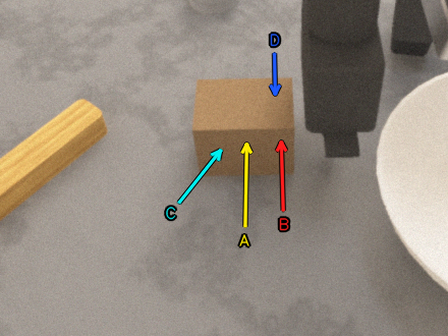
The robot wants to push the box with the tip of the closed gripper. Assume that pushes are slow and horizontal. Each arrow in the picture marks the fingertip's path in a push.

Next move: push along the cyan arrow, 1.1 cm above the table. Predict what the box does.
It slides, and turns clockwise by about 45° (seen from above).
